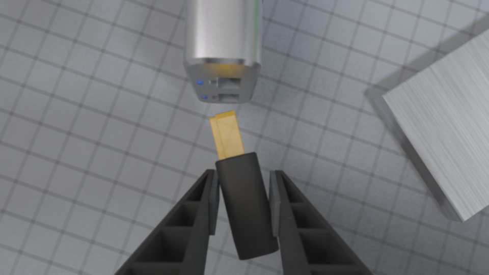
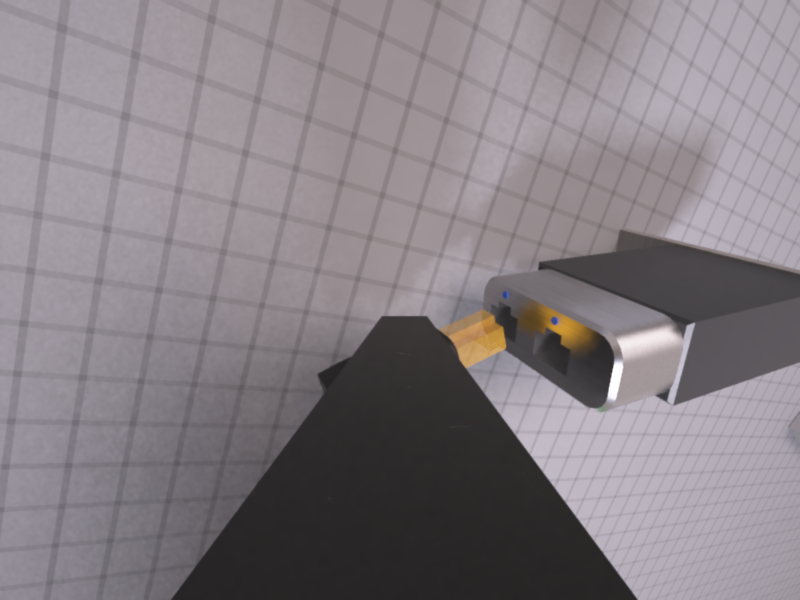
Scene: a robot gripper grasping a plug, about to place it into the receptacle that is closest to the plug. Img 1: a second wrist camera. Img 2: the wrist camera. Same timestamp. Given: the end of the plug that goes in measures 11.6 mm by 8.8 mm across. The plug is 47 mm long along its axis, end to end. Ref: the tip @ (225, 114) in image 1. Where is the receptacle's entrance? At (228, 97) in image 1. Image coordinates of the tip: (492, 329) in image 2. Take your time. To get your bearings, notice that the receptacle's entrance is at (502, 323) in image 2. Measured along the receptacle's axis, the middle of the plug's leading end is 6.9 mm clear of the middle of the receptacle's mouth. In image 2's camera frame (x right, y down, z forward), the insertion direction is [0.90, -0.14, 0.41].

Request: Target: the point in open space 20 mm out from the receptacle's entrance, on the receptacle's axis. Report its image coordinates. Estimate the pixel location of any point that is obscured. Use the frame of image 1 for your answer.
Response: (227, 153)

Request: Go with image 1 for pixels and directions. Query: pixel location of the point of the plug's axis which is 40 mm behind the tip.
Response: (253, 229)

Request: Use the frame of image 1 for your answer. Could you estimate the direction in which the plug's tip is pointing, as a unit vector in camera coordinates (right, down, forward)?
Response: [-0.24, -0.97, 0.09]

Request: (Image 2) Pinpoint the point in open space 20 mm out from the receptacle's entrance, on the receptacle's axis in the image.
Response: (442, 334)

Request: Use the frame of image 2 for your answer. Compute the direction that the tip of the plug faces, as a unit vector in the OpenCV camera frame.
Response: [0.88, -0.37, 0.29]

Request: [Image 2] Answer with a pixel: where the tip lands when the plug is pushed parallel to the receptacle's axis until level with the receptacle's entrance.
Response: (512, 325)

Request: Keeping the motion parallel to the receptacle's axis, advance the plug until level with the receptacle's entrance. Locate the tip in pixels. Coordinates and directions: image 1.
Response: (225, 95)

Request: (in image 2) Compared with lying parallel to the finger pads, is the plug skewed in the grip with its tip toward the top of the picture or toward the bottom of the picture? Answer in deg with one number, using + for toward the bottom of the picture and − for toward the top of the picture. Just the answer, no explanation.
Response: -14.9

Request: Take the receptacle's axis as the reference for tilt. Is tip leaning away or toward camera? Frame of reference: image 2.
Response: toward

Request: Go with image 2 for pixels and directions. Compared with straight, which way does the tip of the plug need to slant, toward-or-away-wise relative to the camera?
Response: Away from the camera

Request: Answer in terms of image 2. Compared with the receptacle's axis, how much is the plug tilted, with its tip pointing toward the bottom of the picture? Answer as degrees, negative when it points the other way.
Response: -13.0

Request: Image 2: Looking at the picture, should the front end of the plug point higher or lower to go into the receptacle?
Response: lower

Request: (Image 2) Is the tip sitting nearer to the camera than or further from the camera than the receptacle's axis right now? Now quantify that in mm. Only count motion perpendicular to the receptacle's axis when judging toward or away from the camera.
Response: Nearer, 4.3 mm
